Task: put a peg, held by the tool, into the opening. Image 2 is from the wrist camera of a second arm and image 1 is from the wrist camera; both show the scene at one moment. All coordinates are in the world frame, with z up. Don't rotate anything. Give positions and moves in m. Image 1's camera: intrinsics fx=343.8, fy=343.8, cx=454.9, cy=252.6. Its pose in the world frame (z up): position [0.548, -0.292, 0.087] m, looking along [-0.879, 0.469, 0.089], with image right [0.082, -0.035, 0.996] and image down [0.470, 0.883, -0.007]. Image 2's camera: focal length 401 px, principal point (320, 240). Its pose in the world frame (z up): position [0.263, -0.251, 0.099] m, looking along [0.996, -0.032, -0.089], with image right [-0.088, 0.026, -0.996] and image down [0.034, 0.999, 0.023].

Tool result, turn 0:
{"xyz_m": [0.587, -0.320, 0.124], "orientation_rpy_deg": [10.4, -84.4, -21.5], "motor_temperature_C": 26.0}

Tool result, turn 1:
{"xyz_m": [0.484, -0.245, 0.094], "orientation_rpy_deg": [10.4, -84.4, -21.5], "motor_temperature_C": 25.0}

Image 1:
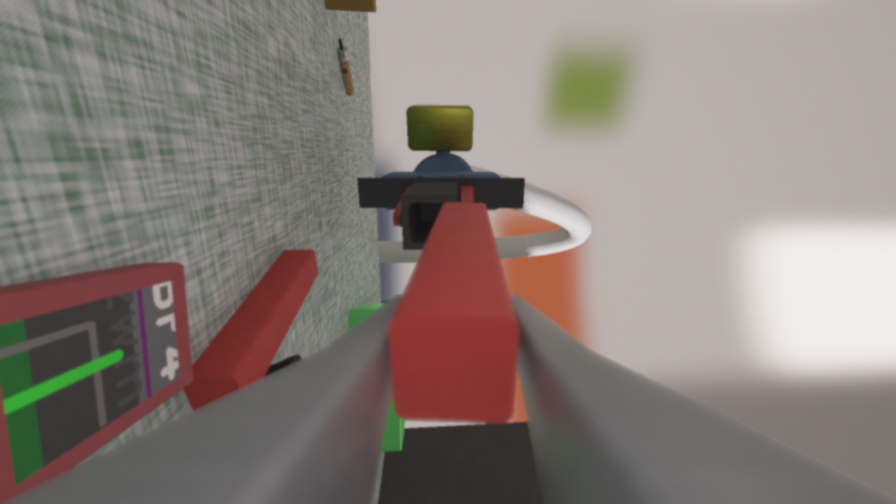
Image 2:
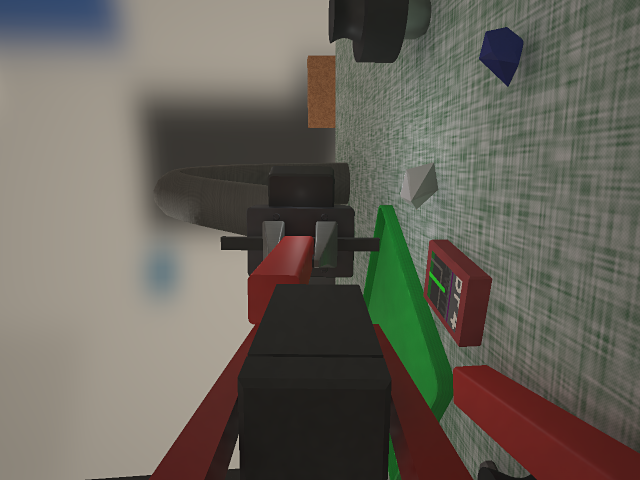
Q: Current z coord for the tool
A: 0.094

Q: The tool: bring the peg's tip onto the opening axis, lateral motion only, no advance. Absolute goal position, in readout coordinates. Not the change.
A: [0.483, -0.242, 0.078]

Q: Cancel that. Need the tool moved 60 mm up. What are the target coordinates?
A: [0.484, -0.245, 0.154]

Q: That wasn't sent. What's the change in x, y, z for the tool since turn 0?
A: [-0.103, 0.075, -0.030]
